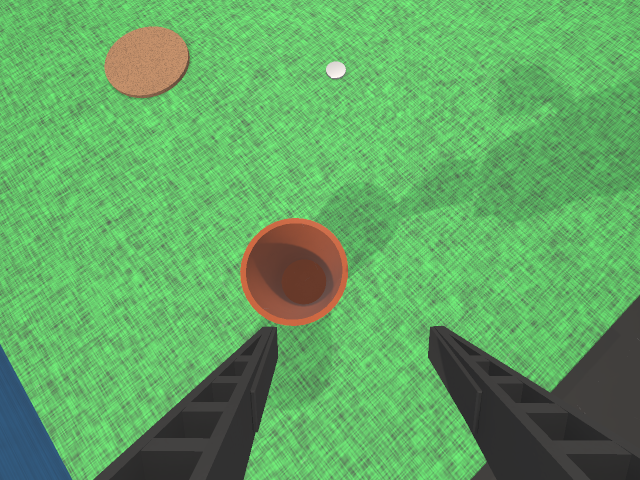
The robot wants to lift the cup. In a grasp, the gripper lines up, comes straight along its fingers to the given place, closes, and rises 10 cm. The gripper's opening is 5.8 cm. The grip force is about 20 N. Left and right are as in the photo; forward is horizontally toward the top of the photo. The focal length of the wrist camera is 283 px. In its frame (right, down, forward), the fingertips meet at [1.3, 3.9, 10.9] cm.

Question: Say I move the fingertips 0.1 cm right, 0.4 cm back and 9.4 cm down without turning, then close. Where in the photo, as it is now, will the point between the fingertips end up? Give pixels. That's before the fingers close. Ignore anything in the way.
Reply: [341, 332]

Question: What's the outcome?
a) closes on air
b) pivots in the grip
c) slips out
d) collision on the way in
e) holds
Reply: a

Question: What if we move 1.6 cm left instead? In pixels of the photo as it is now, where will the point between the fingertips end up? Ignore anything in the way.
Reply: [311, 341]

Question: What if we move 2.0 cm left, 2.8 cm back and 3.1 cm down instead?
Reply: [306, 397]

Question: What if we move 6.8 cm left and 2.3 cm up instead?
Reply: [140, 349]
